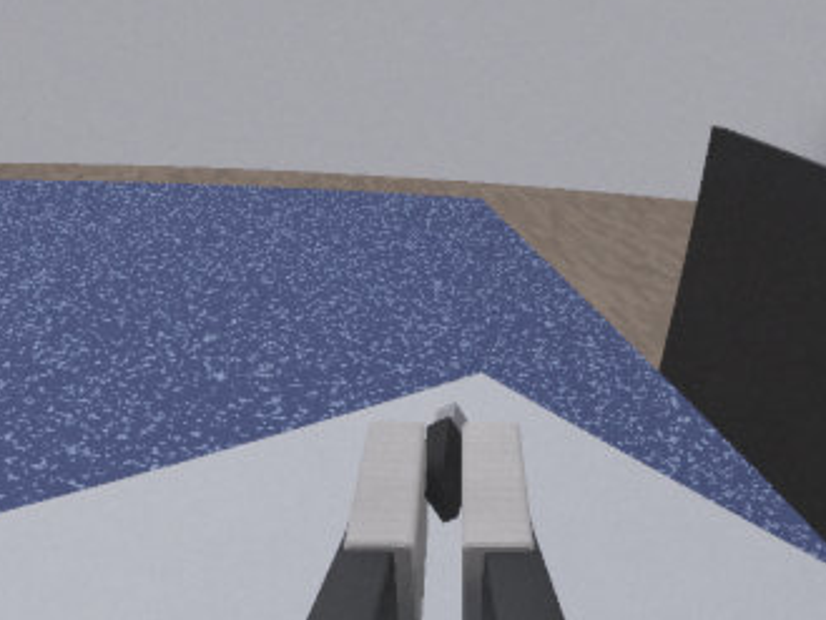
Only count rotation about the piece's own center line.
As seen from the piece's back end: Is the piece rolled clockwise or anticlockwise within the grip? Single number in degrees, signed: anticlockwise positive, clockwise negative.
28.9
